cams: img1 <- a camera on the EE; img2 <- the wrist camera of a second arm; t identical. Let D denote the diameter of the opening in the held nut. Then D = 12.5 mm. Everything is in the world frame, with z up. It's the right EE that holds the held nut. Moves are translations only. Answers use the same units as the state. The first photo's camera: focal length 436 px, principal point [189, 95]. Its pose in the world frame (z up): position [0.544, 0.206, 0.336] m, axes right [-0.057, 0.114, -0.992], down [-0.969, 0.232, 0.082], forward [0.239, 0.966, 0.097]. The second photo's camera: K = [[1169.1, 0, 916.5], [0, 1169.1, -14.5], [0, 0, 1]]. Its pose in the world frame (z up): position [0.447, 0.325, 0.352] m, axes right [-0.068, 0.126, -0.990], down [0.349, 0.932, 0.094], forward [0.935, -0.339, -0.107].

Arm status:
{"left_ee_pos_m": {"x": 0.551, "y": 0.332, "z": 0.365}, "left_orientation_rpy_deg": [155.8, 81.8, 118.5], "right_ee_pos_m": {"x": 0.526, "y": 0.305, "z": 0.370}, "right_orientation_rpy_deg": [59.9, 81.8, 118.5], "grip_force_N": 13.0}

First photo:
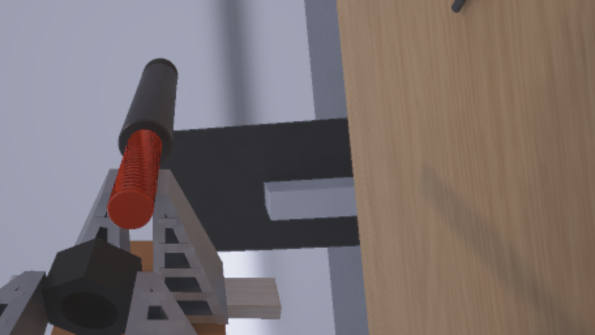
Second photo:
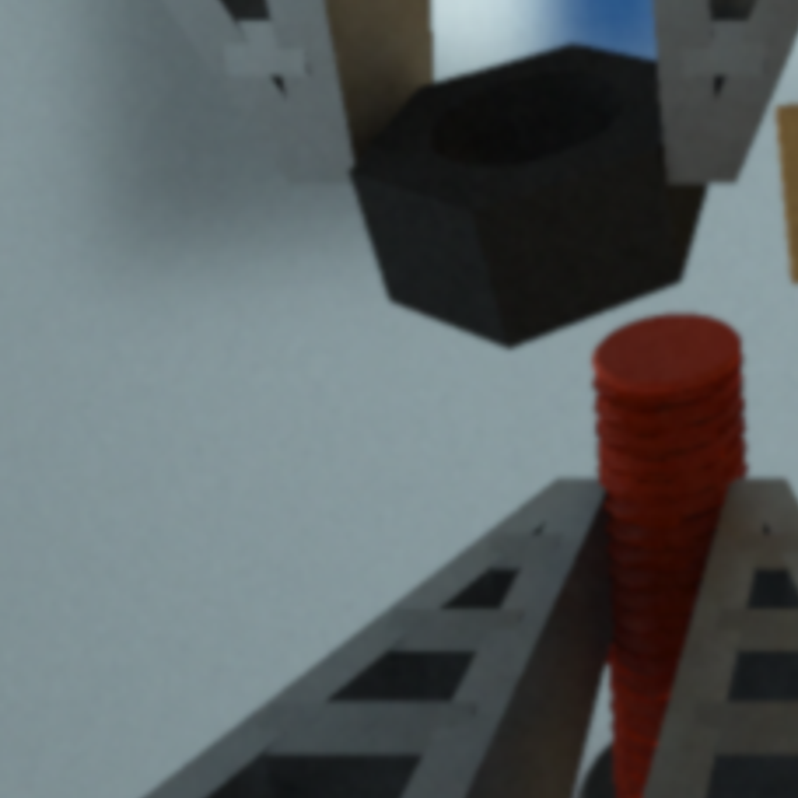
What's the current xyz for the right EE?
{"x": 0.526, "y": 0.305, "z": 0.370}
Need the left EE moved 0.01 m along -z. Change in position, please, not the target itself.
{"x": 0.000, "y": 0.000, "z": -0.010}
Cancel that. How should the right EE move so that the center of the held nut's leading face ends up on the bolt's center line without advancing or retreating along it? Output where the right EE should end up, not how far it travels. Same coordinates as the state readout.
{"x": 0.533, "y": 0.301, "z": 0.364}
